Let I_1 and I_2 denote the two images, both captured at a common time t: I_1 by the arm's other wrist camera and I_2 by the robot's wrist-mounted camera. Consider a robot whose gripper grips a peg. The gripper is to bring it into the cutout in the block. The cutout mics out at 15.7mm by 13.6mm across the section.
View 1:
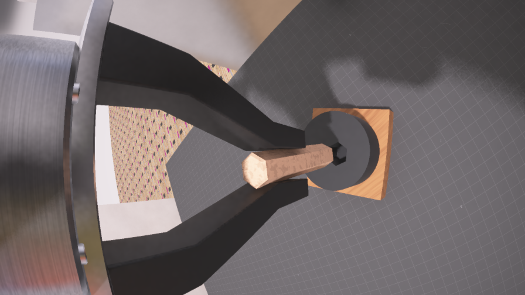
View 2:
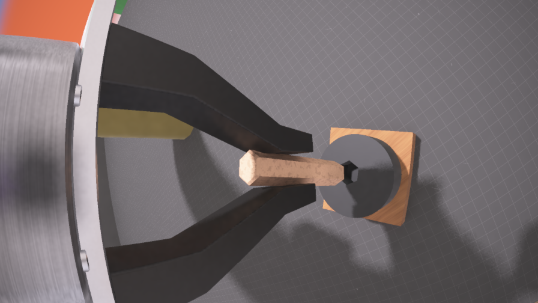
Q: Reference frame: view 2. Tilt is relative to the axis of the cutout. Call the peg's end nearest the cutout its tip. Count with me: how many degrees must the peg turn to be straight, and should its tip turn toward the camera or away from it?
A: 4 degrees, away from the camera.
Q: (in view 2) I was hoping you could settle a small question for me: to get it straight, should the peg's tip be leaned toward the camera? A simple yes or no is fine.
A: No
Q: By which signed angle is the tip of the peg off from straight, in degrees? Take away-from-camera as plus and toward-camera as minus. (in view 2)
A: -4°
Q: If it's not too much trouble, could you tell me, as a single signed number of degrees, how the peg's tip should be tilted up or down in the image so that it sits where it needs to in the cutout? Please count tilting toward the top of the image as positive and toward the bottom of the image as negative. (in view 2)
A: +5°
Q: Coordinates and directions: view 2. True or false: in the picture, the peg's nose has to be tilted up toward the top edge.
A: True
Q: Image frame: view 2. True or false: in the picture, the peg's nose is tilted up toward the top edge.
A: False
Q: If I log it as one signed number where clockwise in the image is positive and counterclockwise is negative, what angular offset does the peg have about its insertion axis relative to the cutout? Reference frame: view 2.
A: -11°
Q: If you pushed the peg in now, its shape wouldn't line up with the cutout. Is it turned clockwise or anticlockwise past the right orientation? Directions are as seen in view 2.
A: It's turned anticlockwise past it.
